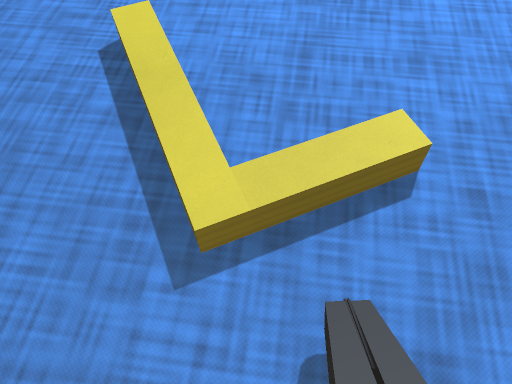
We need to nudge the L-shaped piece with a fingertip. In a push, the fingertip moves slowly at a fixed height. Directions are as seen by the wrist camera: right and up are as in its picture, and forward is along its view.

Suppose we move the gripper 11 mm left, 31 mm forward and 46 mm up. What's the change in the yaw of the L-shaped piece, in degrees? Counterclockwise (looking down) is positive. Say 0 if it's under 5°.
7

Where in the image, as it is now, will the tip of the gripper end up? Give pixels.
[293, 154]

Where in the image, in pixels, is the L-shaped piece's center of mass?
[221, 125]
